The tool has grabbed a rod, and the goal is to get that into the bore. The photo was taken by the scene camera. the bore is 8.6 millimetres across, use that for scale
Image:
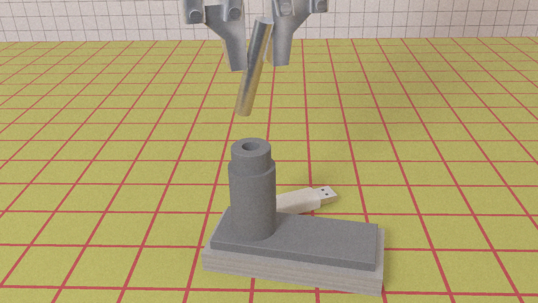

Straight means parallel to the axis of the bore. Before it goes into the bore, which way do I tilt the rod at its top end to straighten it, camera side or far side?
Far side
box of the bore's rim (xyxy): [241, 142, 259, 150]
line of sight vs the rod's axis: 60°

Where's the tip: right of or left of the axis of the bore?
left

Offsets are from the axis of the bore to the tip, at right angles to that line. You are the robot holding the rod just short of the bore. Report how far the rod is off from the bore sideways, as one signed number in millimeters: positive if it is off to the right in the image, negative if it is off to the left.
-3.1 mm
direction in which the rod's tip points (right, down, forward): [-0.24, 0.80, 0.55]
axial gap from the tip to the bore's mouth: 18.1 mm
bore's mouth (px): [250, 146]
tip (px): [242, 111]
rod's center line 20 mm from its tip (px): [252, 72]
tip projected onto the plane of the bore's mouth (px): [244, 147]

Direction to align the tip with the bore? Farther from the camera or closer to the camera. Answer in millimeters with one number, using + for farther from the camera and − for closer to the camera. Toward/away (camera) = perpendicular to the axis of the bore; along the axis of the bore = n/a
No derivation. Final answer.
0.5
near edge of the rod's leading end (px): [242, 116]
